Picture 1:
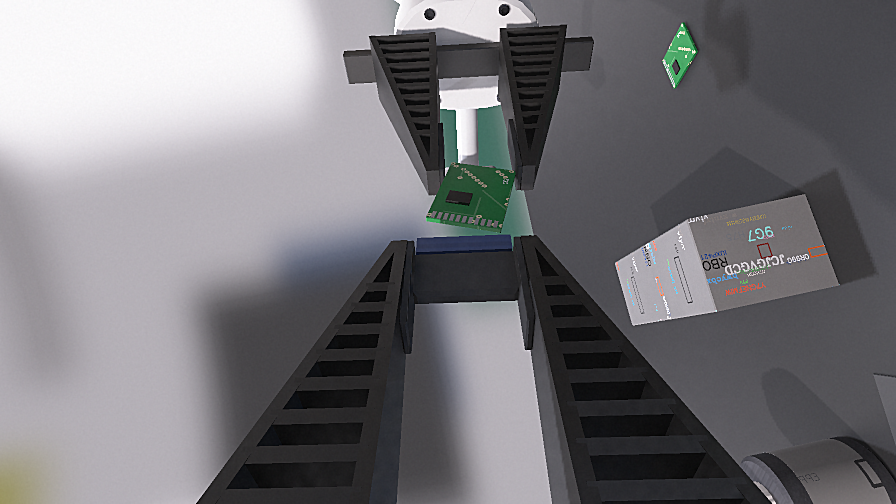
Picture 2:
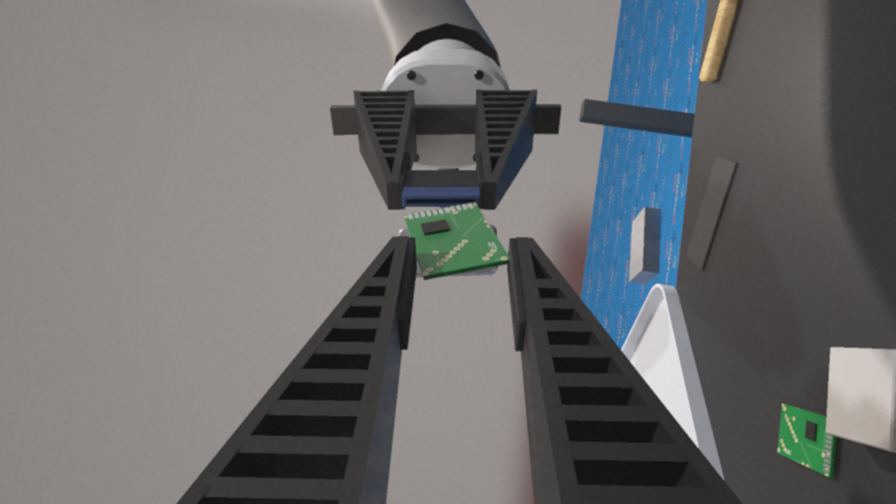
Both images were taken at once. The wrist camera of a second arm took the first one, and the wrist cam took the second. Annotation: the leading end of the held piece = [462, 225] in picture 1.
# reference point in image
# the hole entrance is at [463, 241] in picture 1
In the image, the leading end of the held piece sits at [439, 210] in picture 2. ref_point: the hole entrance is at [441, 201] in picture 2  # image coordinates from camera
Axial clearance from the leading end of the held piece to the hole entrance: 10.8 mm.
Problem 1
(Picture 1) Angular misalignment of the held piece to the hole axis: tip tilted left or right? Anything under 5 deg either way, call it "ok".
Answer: left
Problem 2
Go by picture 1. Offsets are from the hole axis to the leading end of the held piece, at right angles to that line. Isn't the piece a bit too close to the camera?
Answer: No
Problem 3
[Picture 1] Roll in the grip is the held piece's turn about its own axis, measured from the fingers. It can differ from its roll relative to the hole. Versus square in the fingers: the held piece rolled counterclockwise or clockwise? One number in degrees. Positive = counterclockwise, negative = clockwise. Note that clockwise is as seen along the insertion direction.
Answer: 4
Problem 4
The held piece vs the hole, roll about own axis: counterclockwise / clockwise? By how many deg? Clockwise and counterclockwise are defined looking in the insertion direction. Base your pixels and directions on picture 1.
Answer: counterclockwise, 4 deg
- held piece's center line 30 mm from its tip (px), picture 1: [480, 177]
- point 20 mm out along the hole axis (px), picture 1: [462, 203]
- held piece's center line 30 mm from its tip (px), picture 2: [461, 256]
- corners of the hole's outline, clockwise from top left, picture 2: [406, 199], [475, 198], [475, 203], [406, 204]
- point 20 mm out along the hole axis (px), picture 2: [439, 229]
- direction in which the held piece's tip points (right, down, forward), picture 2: [-0.22, -0.50, 0.84]
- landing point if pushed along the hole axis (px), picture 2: [440, 196]
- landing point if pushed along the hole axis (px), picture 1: [463, 246]
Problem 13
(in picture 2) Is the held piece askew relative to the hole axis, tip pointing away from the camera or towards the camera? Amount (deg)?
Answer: away, 2 deg
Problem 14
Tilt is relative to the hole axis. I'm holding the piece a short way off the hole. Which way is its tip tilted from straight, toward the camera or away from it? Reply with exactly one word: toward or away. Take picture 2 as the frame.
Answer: away
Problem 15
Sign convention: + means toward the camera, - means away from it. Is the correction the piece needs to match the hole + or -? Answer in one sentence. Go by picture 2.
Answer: The correction is -.
